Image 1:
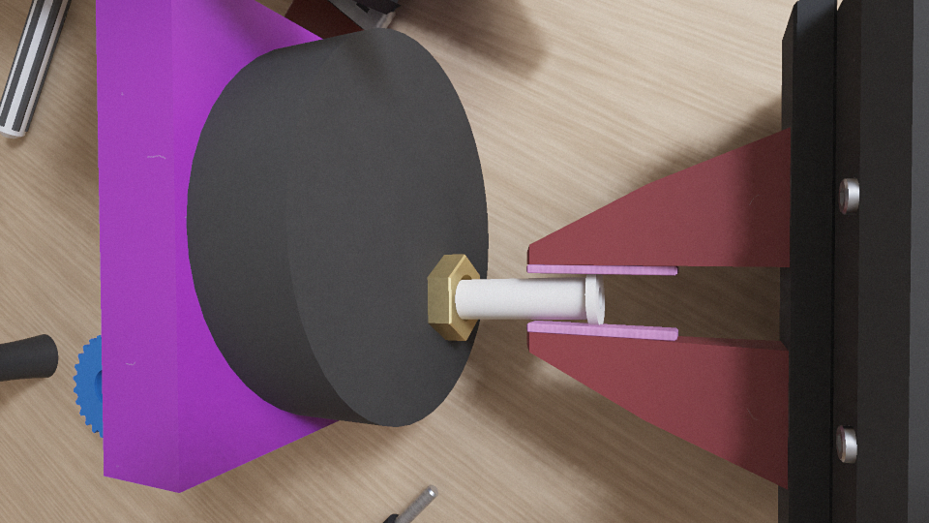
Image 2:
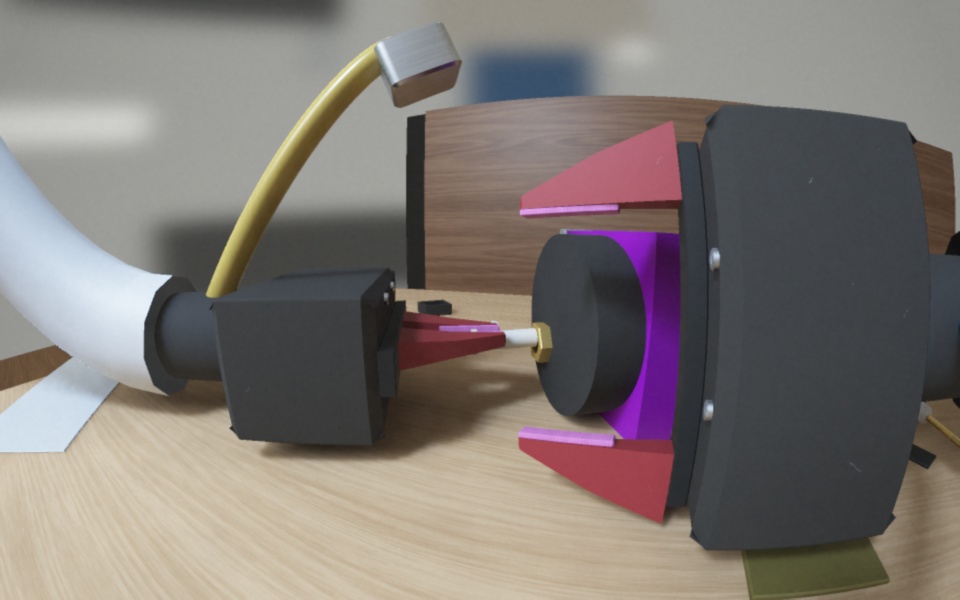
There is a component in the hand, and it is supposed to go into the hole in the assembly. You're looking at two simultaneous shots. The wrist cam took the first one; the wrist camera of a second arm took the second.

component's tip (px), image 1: (463,299)
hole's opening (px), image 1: (466,297)
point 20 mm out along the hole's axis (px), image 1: (550,299)
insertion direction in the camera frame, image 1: [-0.92, 0.01, 0.40]
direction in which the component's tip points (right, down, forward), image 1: [-0.92, 0.04, 0.38]
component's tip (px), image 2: (534,337)
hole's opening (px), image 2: (534,342)
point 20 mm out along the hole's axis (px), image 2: (495,344)
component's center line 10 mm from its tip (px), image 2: (514,338)
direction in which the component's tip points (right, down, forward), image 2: [0.98, -0.05, 0.18]
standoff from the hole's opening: 0.3 mm
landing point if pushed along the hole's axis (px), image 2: (535,337)
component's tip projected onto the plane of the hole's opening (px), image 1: (462,299)
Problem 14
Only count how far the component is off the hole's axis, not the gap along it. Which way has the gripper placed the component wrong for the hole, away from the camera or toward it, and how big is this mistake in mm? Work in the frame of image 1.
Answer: Toward the camera, 2.6 mm.
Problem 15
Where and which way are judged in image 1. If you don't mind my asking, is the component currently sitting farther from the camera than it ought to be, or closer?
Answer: closer
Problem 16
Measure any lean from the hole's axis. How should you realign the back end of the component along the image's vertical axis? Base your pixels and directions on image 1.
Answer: Tilt it down
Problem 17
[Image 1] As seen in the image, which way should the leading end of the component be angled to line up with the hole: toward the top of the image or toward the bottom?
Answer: top
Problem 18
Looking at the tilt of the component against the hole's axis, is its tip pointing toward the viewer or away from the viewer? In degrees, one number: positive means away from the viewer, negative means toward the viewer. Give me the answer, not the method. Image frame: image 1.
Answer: -1
